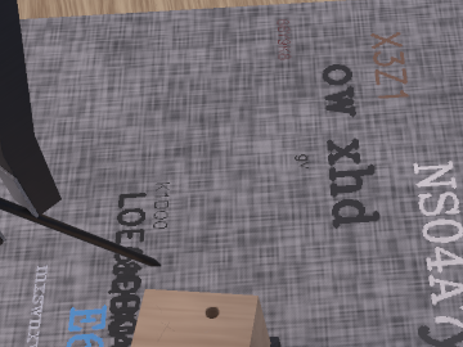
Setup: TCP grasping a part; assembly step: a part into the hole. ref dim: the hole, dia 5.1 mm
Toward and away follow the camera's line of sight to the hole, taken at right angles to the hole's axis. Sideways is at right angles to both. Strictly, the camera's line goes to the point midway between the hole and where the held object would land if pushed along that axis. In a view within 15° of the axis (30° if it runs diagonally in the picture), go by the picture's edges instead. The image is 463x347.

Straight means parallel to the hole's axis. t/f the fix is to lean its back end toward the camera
false
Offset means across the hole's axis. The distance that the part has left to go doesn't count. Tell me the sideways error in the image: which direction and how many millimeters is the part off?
Left, 11.1 mm
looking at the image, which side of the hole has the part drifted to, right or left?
left
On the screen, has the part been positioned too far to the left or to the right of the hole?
It has been positioned too far to the left.
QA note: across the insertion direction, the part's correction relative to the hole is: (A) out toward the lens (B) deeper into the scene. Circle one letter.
A
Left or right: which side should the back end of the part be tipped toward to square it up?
Right
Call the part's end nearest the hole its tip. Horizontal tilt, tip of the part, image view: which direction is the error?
Right
